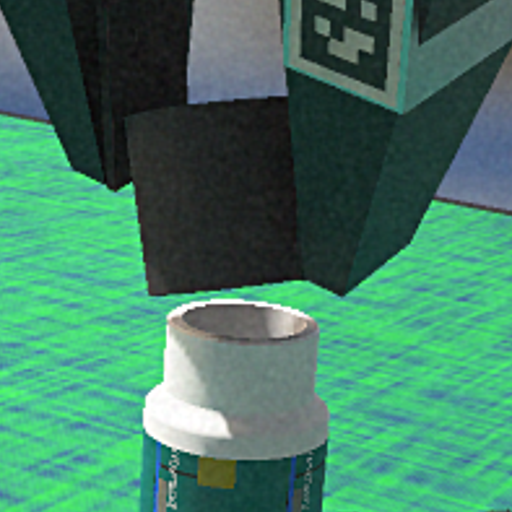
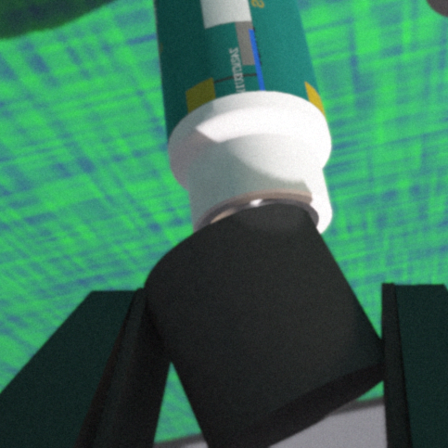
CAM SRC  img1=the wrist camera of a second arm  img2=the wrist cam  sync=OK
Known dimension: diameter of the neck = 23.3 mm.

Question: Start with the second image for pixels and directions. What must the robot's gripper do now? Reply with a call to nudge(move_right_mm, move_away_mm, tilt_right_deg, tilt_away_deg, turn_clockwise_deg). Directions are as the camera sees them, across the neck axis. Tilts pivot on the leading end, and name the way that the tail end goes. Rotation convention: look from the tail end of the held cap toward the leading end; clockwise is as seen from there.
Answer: nudge(6.1, 8.2, -17, -3, 0)

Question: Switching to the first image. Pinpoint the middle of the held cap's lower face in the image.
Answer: (243, 284)

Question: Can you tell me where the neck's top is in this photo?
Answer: (244, 320)

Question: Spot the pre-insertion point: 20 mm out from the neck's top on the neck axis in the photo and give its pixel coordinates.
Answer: (253, 192)

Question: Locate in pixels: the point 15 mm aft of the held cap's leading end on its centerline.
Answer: (230, 181)

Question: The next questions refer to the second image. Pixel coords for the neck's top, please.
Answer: (263, 228)

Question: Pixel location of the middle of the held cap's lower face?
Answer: (229, 257)

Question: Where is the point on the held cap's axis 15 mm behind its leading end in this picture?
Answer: (272, 345)

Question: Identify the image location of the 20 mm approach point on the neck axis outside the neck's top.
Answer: (283, 342)

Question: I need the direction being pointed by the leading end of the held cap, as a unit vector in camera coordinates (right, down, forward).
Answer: [-0.44, -0.80, 0.41]

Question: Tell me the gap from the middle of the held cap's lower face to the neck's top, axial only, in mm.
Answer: 8.4

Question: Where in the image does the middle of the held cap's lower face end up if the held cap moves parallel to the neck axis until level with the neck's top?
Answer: (222, 209)

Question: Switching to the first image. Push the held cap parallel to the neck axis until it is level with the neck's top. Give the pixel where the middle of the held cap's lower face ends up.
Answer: (239, 339)
